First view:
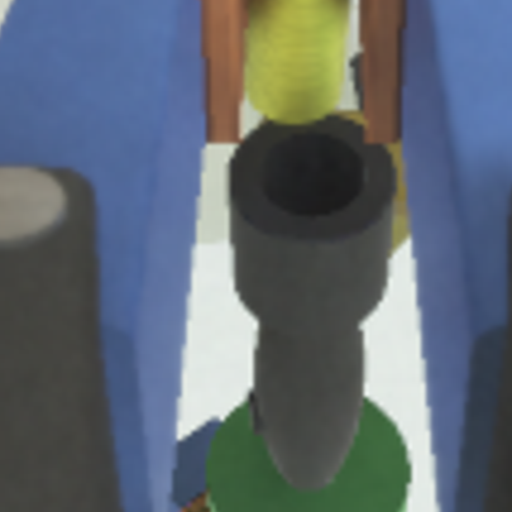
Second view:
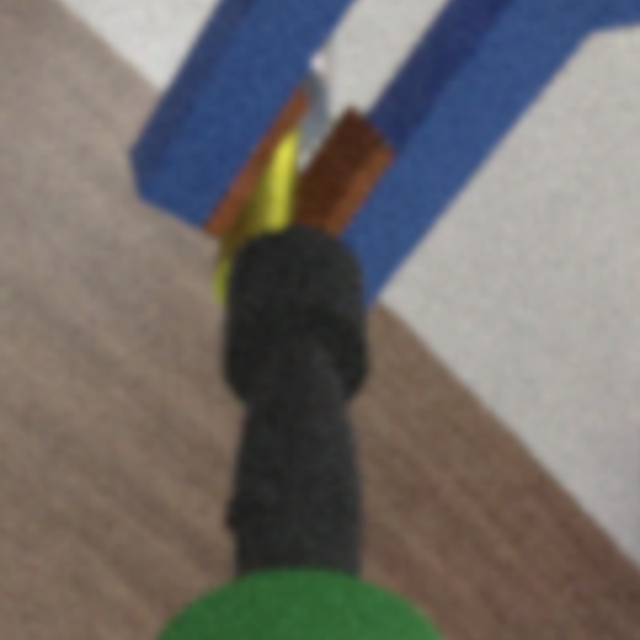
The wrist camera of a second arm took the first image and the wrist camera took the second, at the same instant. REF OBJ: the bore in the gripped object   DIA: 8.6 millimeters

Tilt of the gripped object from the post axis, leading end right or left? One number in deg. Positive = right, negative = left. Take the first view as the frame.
-2.6
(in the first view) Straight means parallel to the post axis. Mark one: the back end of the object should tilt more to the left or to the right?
left
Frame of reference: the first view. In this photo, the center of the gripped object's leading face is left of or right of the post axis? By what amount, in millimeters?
2 mm right
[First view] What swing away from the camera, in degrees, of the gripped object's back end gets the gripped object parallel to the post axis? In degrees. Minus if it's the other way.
-0.5
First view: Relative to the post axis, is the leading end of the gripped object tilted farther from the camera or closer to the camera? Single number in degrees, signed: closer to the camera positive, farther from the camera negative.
0.5
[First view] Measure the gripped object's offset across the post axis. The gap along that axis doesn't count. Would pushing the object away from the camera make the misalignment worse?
No
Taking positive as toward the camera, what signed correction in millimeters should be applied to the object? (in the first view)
-5 mm
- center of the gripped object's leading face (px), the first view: (311, 173)
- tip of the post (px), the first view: (293, 86)
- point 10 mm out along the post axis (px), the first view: (288, 163)
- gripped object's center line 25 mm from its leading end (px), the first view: (310, 335)
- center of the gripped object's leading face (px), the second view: (294, 281)
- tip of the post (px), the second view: (251, 287)
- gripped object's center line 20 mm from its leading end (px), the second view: (296, 402)
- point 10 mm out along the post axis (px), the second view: (246, 340)
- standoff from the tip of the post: 4 mm
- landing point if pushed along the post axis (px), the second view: (295, 259)
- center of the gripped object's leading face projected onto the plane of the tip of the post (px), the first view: (314, 138)
